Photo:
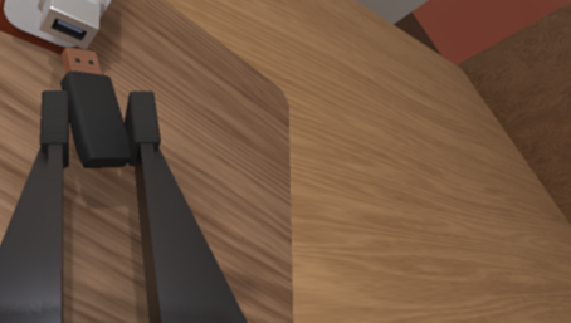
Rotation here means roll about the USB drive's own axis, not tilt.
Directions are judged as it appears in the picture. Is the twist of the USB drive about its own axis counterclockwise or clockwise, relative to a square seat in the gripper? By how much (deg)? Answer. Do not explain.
clockwise, 25 degrees

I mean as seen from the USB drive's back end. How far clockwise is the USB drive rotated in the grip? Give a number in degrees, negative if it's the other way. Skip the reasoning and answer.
25
